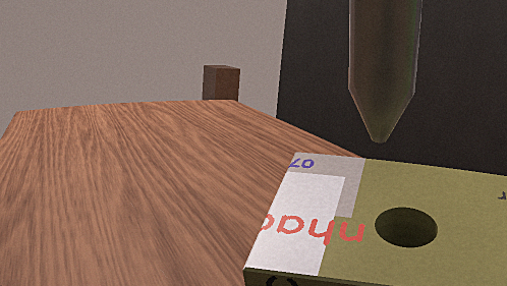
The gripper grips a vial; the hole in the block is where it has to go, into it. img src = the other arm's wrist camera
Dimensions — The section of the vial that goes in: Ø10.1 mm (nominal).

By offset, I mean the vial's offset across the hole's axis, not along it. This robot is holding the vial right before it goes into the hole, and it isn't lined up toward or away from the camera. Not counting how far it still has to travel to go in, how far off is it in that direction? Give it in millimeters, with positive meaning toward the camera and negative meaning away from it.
-3.9 mm

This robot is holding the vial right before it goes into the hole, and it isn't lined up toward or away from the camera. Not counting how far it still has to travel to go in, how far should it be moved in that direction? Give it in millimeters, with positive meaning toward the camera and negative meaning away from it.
+3.9 mm

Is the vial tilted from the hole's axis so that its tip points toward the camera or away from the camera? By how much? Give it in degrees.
away, 1°

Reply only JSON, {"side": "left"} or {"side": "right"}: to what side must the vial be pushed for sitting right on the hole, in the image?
{"side": "right"}

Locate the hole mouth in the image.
(406, 226)

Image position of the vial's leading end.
(379, 138)

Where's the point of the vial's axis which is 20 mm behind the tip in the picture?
(384, 21)

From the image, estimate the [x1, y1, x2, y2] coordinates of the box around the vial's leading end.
[371, 135, 386, 142]

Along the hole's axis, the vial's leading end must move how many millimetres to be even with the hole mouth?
14.5 mm

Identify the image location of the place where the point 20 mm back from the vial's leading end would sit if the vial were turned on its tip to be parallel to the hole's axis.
(385, 20)
